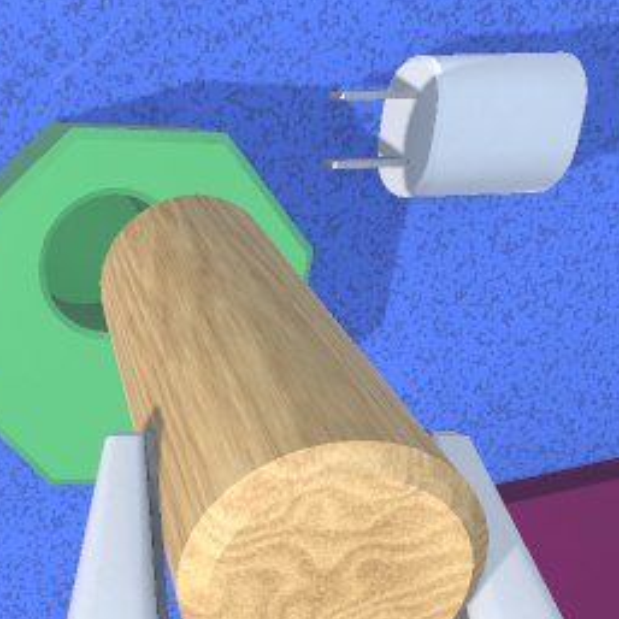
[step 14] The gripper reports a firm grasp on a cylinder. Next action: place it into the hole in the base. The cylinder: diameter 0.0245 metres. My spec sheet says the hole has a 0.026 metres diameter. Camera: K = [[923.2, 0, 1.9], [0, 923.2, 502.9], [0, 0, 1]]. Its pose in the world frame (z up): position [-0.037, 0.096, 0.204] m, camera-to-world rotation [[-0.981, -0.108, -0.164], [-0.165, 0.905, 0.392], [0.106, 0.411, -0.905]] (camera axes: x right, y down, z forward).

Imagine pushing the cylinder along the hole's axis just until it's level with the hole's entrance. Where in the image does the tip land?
(117, 232)
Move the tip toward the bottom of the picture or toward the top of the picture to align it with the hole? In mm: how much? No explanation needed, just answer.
down, 6.2 mm
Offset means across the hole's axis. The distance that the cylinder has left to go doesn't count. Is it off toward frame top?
Yes
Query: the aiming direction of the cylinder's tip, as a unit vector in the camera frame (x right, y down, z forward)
[0.00, -0.54, 0.84]
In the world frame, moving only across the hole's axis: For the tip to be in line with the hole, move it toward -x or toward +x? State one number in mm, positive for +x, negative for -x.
-0.5
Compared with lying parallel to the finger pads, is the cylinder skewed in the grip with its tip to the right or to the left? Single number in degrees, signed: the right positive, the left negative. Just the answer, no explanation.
0
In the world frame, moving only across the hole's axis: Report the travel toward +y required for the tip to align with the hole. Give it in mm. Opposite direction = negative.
6.2
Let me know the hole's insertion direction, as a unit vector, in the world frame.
[0.00, 0.00, -1.00]
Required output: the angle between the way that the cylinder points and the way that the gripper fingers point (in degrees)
34 deg
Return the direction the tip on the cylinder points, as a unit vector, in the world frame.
[-0.08, -0.16, -0.98]
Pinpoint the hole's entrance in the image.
(113, 266)
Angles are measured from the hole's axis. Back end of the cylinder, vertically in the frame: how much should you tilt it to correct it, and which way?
8°, up
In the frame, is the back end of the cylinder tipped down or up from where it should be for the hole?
down
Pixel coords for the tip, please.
(184, 277)
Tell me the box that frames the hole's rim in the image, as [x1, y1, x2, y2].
[45, 195, 179, 333]
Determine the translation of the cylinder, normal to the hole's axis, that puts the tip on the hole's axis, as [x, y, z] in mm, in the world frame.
[-0.5, 6.2, 0.0]
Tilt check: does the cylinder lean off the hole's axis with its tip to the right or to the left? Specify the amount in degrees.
right, 6 deg
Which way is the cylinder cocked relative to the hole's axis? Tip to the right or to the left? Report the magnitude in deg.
right, 6 deg
